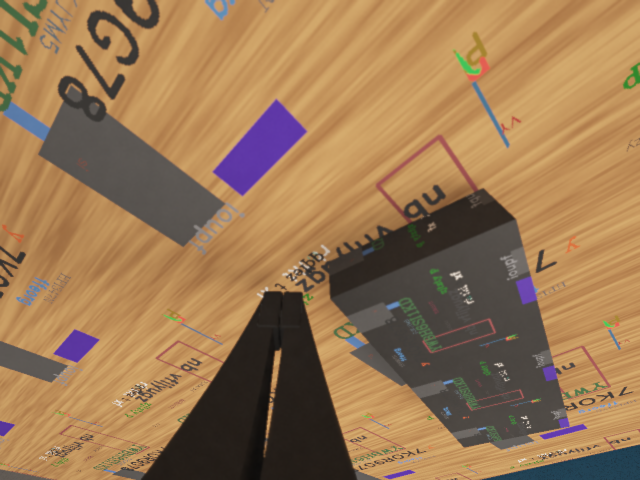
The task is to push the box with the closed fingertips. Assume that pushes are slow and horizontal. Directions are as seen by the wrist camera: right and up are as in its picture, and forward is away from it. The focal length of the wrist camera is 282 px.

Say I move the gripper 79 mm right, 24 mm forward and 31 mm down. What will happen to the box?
It slides, and turns clockwise by about 15° (seen from above).
